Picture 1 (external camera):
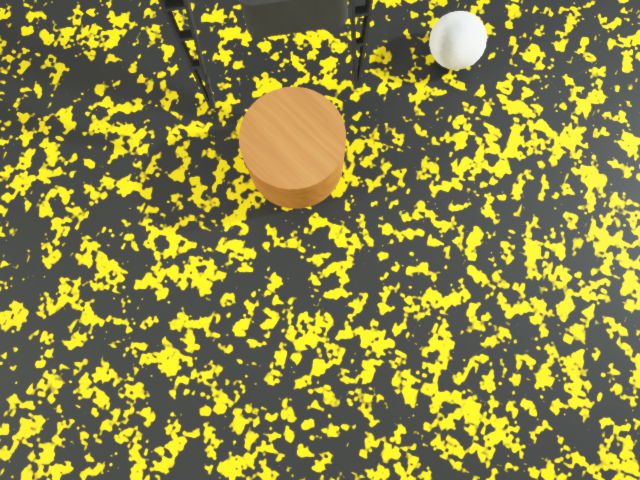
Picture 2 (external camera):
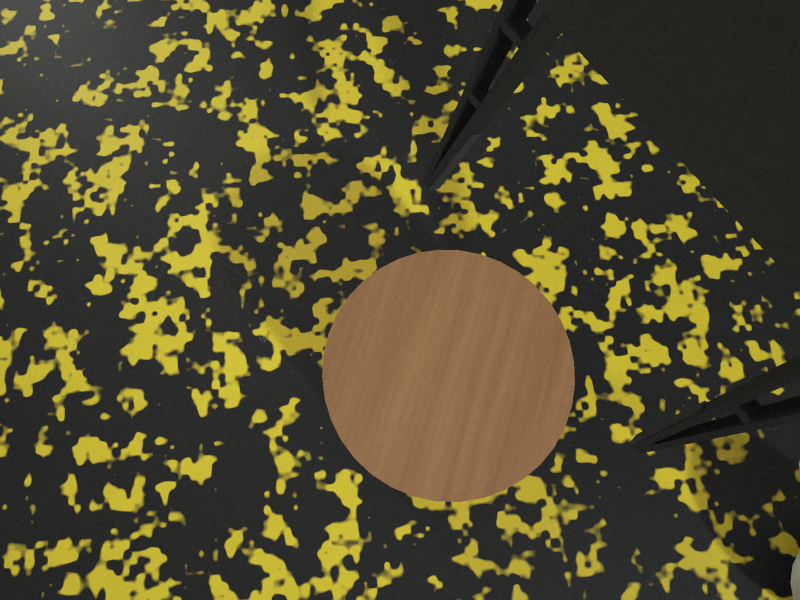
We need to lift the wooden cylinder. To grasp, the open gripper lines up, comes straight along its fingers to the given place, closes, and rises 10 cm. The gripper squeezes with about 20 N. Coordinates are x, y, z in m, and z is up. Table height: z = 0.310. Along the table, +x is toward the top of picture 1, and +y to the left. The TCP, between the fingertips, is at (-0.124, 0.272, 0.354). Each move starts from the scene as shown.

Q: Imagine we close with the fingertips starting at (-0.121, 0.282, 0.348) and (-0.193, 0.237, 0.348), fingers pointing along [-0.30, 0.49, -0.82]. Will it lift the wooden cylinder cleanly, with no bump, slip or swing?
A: Yes

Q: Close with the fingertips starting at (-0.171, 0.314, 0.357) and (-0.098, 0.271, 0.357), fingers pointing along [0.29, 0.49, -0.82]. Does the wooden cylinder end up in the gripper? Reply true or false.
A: false

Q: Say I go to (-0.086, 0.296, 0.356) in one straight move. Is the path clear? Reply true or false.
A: true

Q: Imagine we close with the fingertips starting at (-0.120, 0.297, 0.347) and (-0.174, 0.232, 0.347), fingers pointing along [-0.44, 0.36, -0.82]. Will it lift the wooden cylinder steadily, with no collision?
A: Yes

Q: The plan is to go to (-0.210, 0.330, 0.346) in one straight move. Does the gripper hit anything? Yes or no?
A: Yes

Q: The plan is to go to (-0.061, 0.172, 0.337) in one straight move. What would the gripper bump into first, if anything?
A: The ball

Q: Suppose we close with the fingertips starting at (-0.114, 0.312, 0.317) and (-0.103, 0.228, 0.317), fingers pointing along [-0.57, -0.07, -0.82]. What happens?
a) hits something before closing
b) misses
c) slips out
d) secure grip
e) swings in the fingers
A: b

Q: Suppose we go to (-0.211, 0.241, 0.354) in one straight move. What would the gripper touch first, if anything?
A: Nothing

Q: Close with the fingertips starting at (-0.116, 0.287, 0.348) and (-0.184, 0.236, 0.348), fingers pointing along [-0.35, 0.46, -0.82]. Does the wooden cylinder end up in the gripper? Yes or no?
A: Yes

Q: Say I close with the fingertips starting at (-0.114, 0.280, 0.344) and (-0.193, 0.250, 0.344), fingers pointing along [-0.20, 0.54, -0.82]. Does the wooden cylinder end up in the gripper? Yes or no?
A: Yes

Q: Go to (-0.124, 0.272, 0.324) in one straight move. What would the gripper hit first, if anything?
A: Nothing

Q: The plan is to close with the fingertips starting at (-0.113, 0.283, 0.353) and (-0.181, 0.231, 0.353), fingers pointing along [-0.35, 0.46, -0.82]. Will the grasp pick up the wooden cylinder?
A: Yes

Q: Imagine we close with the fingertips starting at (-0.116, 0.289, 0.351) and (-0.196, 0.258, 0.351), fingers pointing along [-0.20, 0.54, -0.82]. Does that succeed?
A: Yes
